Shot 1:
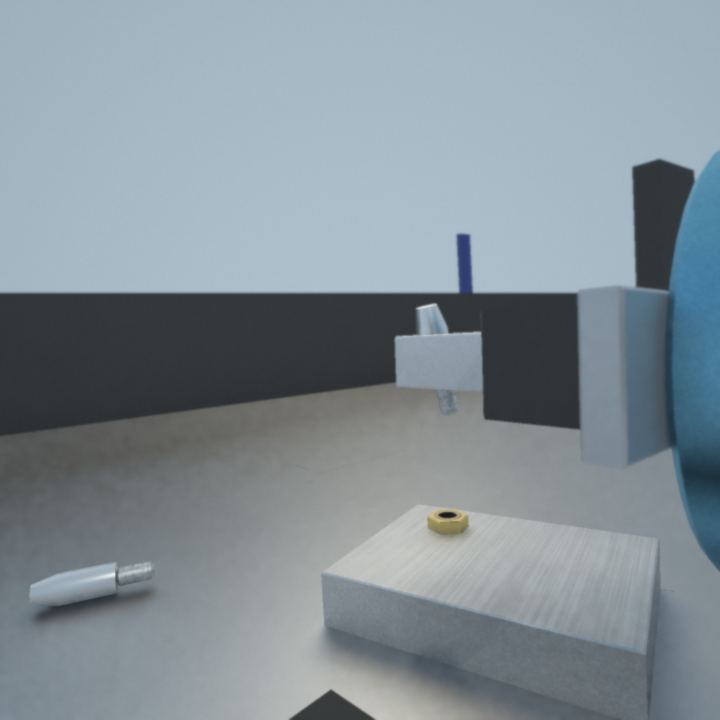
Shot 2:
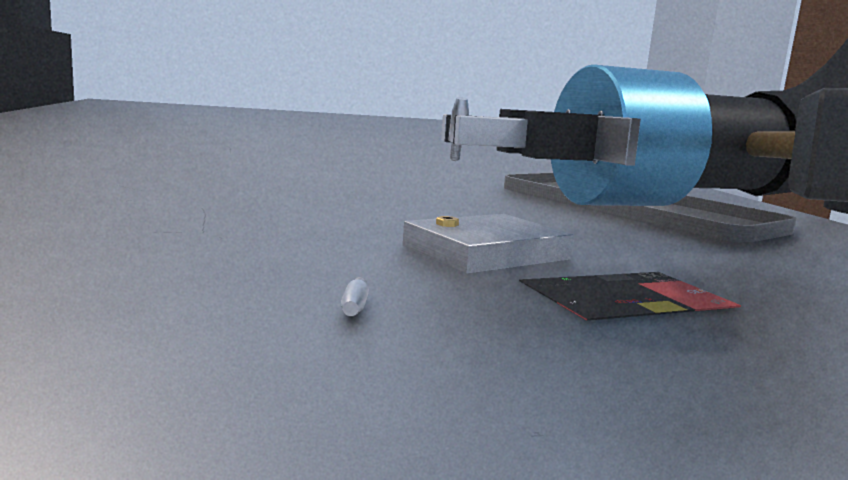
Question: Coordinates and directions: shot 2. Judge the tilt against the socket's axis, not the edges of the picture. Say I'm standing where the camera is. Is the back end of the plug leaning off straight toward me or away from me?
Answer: Toward
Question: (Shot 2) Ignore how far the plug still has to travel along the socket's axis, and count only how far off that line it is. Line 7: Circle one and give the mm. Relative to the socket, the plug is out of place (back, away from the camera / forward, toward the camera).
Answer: Back, away from the camera, 2 mm
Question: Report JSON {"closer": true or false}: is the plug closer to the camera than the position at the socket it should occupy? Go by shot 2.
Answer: {"closer": false}
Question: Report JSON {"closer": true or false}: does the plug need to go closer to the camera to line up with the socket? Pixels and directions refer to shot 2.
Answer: {"closer": true}
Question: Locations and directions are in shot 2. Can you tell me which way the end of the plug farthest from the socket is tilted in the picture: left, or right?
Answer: Right
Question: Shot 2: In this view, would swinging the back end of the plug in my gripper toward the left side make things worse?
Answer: No
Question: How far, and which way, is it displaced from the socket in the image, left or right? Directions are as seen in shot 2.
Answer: 1 mm right
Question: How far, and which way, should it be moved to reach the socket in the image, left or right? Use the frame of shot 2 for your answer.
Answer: 1 mm left
